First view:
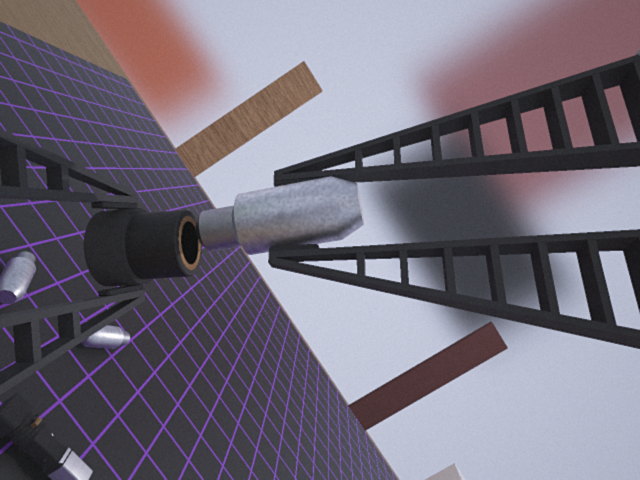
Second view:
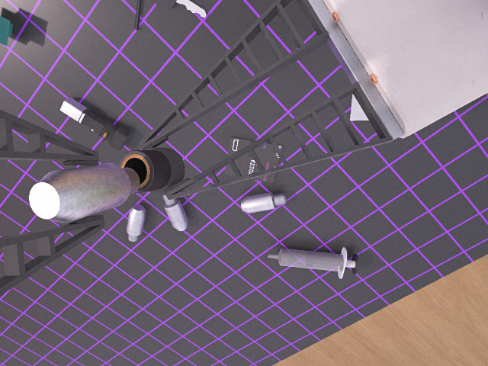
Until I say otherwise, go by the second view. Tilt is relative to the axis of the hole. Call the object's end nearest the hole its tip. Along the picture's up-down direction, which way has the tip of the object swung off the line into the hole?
Upward
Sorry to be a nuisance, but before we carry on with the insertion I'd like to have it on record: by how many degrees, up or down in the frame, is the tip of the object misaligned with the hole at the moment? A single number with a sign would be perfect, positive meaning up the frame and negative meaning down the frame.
+4°
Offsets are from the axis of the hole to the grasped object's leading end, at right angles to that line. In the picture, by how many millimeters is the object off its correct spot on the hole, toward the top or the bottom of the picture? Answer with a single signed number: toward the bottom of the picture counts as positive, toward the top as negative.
+3.9 mm
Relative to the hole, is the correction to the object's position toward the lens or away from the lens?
Toward the lens
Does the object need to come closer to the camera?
Yes.
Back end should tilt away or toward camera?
away
